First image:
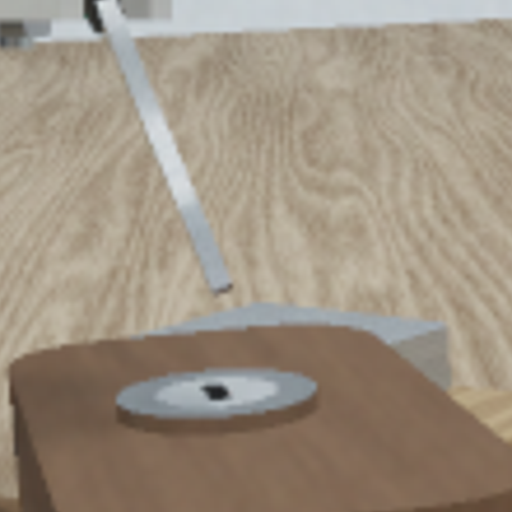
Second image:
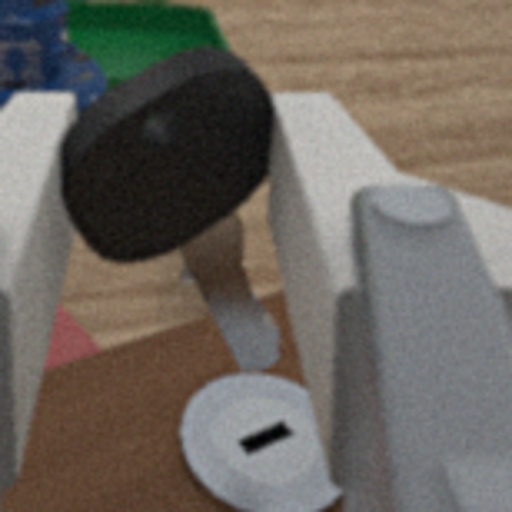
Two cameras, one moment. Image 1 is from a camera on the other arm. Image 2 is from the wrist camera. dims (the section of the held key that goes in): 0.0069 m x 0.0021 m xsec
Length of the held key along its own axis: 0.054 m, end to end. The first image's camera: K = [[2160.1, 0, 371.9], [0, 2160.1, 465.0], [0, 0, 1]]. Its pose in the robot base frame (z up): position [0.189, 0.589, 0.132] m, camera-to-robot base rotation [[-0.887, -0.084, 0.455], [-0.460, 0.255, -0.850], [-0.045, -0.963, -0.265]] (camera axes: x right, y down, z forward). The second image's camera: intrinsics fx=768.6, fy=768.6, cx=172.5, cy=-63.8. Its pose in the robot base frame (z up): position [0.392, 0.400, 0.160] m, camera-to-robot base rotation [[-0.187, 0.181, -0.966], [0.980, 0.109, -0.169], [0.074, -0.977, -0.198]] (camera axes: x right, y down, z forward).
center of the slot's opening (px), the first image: (216, 392)
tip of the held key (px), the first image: (222, 290)
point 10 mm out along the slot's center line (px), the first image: (210, 298)
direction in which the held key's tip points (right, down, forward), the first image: [0.38, 0.90, -0.22]
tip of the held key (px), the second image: (267, 356)
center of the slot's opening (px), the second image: (265, 437)
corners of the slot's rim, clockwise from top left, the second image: (236, 440), (282, 420), (294, 434), (247, 456)
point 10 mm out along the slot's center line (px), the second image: (273, 368)
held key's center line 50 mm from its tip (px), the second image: (152, 116)
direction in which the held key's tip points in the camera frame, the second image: [0.27, 0.74, 0.62]
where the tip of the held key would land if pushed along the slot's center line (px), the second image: (258, 430)
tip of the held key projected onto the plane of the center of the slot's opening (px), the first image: (229, 390)

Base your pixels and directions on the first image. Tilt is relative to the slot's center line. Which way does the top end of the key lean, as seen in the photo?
Left

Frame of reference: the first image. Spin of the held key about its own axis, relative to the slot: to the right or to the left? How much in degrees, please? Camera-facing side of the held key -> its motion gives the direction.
left, 5.1°

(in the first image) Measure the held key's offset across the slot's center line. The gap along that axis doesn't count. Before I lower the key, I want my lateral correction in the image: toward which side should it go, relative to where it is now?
The left.

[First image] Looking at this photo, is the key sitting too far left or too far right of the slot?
It's sitting too far right.

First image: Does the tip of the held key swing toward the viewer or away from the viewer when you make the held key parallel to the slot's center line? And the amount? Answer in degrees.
away, 29.8°

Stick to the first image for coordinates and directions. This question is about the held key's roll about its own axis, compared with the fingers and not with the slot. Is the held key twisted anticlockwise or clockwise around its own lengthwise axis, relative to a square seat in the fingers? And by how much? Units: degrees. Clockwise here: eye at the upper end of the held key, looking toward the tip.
anticlockwise, 27.8°

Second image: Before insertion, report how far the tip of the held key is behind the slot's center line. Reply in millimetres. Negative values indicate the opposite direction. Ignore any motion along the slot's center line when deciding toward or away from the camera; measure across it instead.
0.9

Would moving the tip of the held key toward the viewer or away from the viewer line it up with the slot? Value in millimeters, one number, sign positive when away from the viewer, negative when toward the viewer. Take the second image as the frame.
-0.9

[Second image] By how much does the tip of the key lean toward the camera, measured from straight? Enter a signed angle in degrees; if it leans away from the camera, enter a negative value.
-31.9°

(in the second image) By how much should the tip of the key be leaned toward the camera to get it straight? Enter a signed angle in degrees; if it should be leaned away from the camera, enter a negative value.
31.9°

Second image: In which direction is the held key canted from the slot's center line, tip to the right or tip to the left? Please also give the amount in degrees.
right, 13.3°

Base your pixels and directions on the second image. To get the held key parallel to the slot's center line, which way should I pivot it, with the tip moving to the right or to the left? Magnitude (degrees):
left, 13.3°
